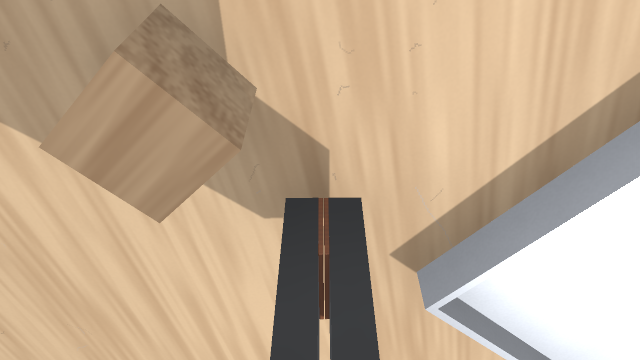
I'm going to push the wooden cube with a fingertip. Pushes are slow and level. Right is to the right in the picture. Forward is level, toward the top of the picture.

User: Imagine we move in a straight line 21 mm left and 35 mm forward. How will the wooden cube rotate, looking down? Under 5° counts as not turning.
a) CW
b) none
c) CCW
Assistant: c
